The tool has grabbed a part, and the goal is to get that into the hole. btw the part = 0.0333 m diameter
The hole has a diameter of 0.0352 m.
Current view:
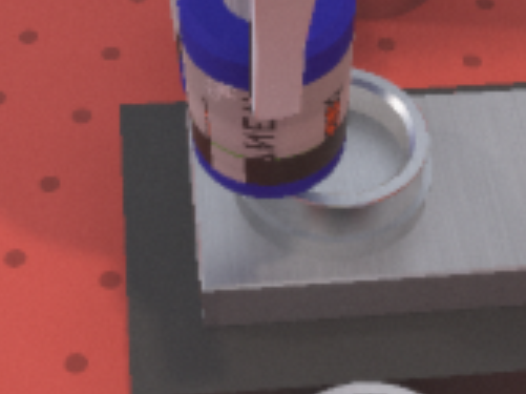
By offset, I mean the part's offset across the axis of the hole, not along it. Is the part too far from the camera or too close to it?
Too close to the camera, by 16.0 mm.
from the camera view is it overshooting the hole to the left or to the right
to the left
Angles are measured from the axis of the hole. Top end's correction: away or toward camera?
away
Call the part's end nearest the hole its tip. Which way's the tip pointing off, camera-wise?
Away from the camera.
